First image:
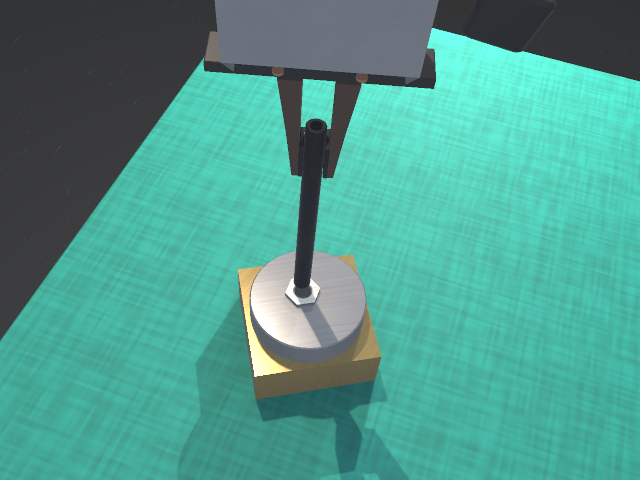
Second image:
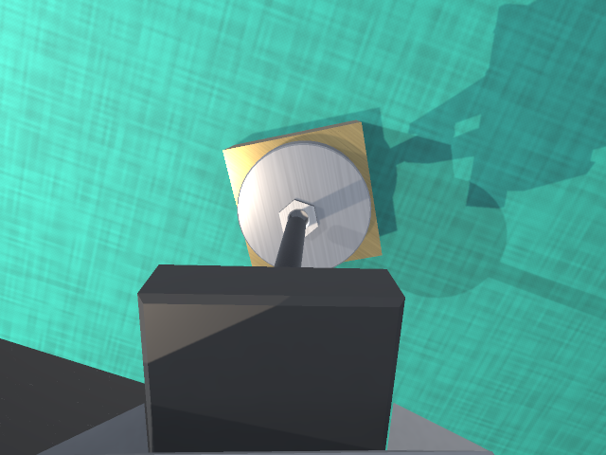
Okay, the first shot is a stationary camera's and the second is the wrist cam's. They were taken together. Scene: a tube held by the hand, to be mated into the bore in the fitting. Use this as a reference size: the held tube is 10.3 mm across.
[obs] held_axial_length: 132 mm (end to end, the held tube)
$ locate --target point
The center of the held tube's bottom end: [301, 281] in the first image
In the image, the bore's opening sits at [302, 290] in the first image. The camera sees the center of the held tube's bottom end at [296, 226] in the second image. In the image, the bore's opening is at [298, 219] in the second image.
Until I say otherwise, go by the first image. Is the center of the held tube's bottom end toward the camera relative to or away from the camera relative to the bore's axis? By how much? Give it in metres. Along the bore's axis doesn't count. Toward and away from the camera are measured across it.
0.0008 m away
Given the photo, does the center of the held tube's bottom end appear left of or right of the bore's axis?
left
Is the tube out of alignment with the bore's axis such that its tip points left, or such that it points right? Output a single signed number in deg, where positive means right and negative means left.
-1
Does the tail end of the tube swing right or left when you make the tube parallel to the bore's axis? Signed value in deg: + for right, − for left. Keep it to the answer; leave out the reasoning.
-1
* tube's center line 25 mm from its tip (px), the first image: [304, 258]
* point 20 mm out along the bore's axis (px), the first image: [304, 272]
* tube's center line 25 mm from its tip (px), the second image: [293, 240]
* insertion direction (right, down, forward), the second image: [0.04, -0.29, 0.96]
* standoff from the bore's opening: 0.0088 m
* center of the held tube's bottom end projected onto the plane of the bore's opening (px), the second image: [297, 221]
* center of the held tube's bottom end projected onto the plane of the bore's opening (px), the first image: [301, 289]
